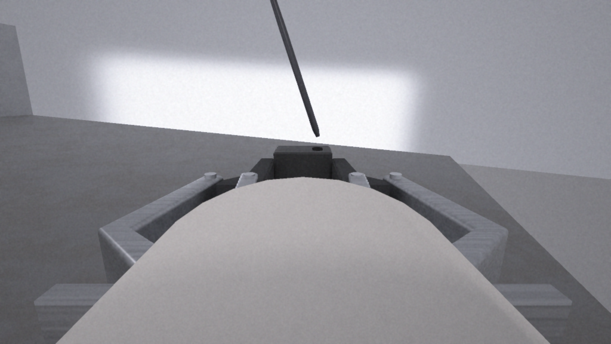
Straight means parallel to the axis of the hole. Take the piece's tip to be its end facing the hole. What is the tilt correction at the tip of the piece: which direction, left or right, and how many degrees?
Left, 19°
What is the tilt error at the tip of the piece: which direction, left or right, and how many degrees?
Right, 19°
